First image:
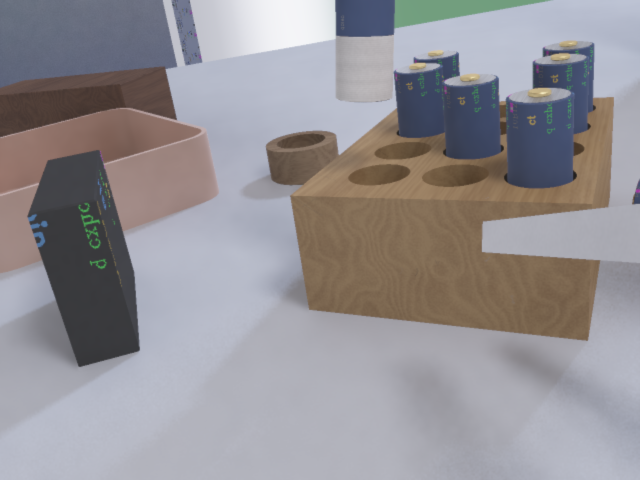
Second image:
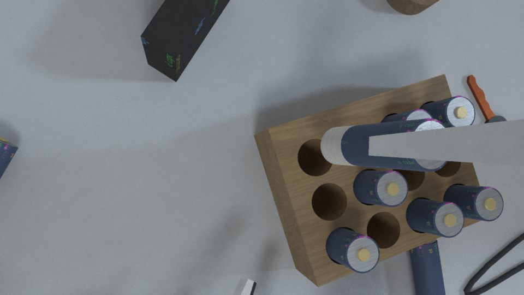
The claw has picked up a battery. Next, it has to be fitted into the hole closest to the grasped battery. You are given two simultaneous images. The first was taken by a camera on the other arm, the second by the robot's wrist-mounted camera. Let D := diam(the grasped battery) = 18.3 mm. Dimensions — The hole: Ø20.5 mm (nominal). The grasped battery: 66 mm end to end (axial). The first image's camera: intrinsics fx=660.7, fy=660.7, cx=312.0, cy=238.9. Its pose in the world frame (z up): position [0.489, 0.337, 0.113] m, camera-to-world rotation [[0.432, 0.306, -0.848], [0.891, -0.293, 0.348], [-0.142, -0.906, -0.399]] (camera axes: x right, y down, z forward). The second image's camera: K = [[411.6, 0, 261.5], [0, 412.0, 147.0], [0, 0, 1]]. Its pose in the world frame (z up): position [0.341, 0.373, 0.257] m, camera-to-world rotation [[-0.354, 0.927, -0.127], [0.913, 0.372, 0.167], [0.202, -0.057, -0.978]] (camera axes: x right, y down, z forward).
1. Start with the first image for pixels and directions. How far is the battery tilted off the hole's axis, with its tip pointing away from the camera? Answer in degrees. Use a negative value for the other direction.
-3
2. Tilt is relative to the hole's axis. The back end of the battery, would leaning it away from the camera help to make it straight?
No
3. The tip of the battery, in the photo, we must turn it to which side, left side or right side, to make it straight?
right
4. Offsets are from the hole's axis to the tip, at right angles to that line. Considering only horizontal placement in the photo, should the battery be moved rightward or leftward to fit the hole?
It should be moved rightward.
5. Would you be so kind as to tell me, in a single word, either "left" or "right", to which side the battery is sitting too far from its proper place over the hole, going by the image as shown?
left
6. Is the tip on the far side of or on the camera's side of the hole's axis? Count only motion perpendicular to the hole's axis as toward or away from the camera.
far side
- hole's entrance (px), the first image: [379, 174]
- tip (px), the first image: [363, 98]
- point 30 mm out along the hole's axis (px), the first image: [369, 83]
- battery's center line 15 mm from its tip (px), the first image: [364, 50]
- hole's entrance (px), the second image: [315, 157]
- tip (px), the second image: [337, 145]
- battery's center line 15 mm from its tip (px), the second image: [353, 145]
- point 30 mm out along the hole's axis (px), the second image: [336, 155]
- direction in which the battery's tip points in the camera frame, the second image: [-0.32, 0.00, 0.95]
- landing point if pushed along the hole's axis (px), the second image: [320, 148]
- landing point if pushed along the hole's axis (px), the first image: [372, 170]
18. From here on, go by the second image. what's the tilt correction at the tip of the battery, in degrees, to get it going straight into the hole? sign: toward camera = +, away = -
-7°
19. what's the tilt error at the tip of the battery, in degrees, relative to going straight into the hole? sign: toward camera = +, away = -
+7°
